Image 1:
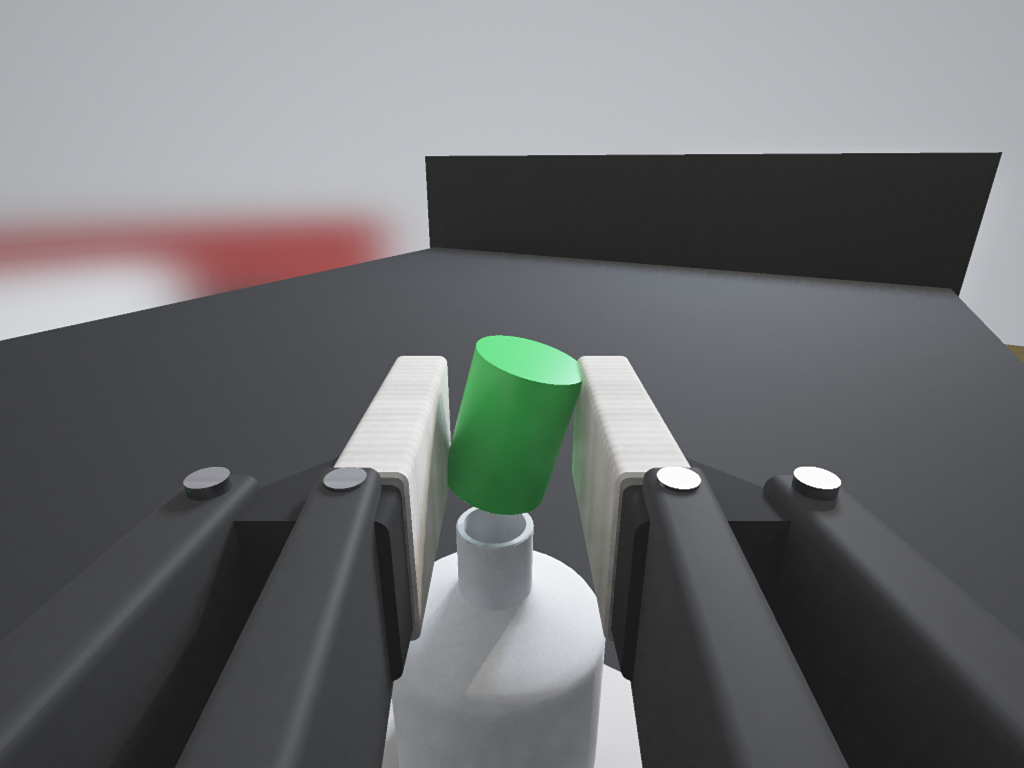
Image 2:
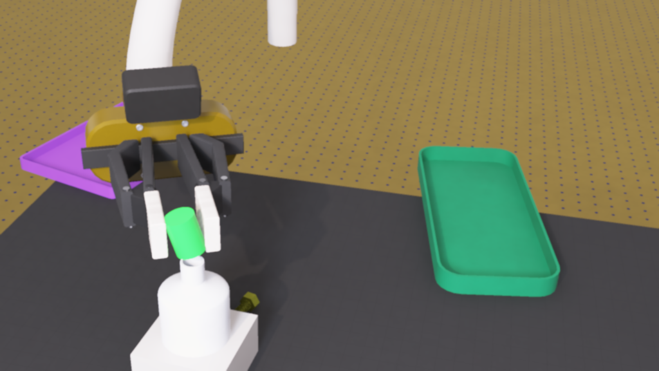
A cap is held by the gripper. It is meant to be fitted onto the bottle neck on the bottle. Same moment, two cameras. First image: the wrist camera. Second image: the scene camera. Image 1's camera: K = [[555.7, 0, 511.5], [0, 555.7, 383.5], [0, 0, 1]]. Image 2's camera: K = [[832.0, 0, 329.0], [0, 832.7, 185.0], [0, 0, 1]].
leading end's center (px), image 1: x=494, y=482
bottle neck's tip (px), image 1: x=494, y=523
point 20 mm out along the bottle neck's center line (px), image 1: x=493, y=435
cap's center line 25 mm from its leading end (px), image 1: x=527, y=370
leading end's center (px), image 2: x=191, y=250
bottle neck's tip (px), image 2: x=192, y=261
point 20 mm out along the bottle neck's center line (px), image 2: x=190, y=235
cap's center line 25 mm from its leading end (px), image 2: x=179, y=219
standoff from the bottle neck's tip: 9 mm
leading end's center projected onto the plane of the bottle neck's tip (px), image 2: x=192, y=261
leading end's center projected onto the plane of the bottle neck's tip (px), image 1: x=494, y=521

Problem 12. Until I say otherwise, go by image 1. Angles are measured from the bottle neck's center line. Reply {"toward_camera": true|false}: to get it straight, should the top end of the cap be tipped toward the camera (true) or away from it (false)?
{"toward_camera": false}

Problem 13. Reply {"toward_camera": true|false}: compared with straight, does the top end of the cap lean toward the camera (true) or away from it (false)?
{"toward_camera": true}

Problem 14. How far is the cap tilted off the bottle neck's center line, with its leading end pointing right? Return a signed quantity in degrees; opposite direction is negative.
-15

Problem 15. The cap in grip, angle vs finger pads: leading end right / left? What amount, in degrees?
left, 15°
